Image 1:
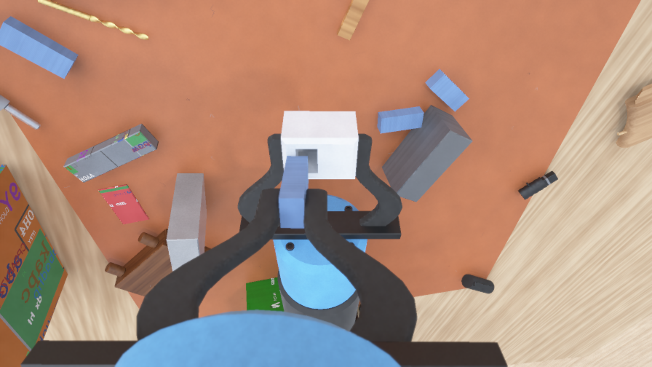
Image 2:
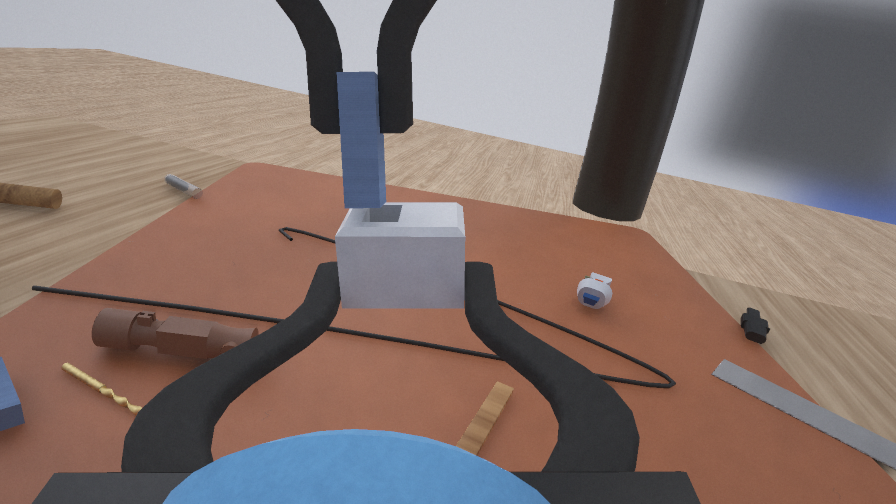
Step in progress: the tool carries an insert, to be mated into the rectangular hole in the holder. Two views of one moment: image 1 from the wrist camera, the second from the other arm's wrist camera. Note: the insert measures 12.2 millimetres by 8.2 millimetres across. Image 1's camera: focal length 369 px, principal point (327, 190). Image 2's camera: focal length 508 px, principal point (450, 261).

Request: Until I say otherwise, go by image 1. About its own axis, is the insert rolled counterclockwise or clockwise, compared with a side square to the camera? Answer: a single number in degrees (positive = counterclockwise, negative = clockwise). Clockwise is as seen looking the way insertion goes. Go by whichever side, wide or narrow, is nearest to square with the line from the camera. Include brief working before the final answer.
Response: Across its tip, its midline runs from (287, 169) to (308, 169)
Square to the camera, that would run from (287, 168) to (308, 171)
So it's rolled about 9° counterclockwise
=> +9

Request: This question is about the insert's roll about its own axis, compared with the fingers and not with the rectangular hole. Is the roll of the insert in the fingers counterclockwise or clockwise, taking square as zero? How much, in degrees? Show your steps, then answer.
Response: Across its tip, its midline runs from (287, 169) to (308, 169)
Square in the fingers, that would run from (287, 169) to (308, 169)
So it's rolled about 0°
=> 0°

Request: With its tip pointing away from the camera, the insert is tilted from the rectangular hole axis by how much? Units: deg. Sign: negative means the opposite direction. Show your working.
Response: If it were straight, the insert would be seen about 41° from end-on
It's seen about 30° from end-on
Its back end leans 41 - 30 = 11° closer to the camera, so its tip points farther from the camera
=> +11

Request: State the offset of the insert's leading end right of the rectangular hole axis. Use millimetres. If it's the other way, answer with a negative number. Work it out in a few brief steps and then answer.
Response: Tip at (297, 169), rectangular hole at (307, 161)
Gap along the axis ≈ 2.8 mm
Pushed straight in, it lands at (298, 165)
Its miss has a component of 8.6 px left
Scale that way ≈ 2.48 px/mm
Offset = 8.6 / 2.48 = 3.5 mm
=> -3.5

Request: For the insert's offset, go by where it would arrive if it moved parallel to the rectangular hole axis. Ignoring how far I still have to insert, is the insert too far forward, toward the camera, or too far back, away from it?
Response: It's too far back.

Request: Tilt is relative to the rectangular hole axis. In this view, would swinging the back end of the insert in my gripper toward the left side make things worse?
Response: Yes

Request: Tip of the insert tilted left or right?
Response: Right
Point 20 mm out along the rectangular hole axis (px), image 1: (305, 196)
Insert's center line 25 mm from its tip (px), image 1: (293, 205)
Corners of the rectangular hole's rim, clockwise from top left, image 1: (295, 148), (317, 148), (317, 173), (296, 173)
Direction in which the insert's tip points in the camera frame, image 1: [0.00, -0.54, 0.84]
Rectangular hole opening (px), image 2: (382, 213)
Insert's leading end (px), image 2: (366, 204)
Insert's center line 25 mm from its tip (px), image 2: (361, 97)
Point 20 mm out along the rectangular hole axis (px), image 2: (378, 131)
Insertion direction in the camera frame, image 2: [0.00, 0.91, 0.42]
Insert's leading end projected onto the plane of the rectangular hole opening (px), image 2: (367, 215)

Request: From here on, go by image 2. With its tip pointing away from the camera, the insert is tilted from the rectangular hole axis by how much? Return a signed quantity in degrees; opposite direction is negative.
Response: -12

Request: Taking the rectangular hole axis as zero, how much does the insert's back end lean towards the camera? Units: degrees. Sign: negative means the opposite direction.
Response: -12
